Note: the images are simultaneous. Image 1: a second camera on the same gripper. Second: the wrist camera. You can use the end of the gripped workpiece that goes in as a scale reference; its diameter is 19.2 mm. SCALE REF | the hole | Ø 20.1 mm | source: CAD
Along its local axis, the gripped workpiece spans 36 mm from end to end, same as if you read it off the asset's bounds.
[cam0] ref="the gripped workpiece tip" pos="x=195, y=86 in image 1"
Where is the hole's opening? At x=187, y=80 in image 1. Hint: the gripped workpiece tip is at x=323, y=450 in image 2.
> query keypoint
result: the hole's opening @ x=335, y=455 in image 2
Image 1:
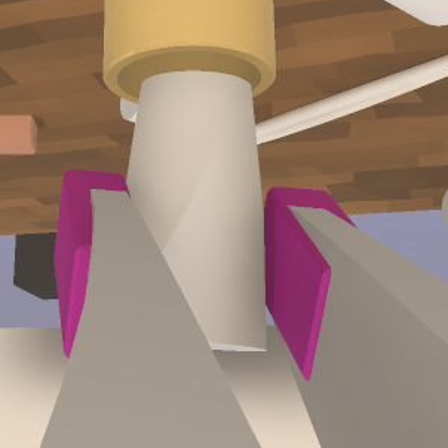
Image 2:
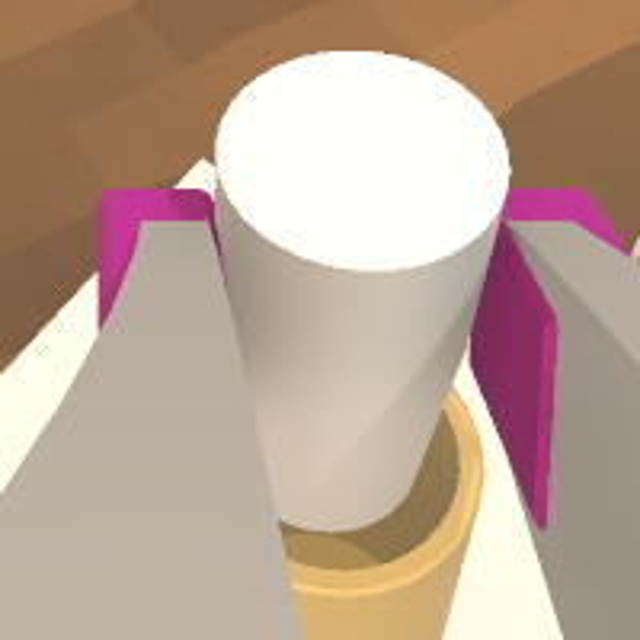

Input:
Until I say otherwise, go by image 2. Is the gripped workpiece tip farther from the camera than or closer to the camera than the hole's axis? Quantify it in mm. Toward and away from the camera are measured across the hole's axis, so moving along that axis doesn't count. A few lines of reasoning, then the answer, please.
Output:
Image 2: tip at x=323, y=450, hole at x=335, y=455
Image 1: tip at x=195, y=86, hole at x=187, y=80
Let g be the gap along the axis, d the offset away from image 2's camera, and s the offset to the right in image 2
s ≈ -1.0 mm
In image 2 it looks 0.2 mm out along the axis: 0.46 g + 0.89 d + 0.01 s = 0.2
In image 1 it looks 1.0 mm out along the axis: 0.92 g + 0.36 d - 0.16 s = 1.0
Solving: g = 1.0 mm, d = -0.3 mm
Final answer: 0.3 mm closer
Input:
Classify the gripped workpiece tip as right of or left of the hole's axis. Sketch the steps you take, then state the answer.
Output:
Tip at x=323, y=450, hole at x=335, y=455
Gap along the axis ≈ 1.0 mm
Pushed straight in, it lands at x=322, y=456
Its miss has a component of 12.8 px left
Scale that way ≈ 12.37 px/mm
Offset = 12.8 / 12.37 = 1.0 mm
Final answer: Left
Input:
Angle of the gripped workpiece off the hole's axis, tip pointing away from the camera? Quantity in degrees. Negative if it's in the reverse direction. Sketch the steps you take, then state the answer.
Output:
If it were straight, the gripped workpiece would be seen about 28° from end-on
It's seen about 34° from end-on
Its tail end leans 34 - 28 = 6° farther from the camera, so its tip points closer to the camera
Final answer: -6
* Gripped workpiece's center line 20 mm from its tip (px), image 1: x=191, y=225
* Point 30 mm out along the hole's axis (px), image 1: x=189, y=287
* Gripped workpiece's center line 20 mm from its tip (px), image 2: x=343, y=299
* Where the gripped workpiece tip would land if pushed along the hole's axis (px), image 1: x=195, y=80
